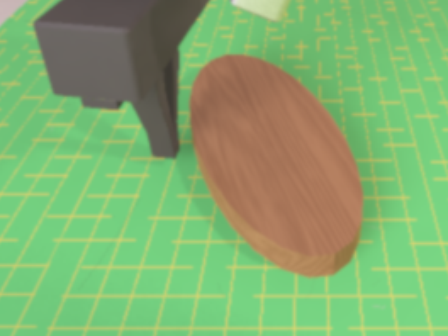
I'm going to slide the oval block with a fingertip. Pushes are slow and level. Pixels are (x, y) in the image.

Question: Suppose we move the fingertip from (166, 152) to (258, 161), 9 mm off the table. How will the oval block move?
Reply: It slides, and turns counterclockwise by about 20° (seen from above).
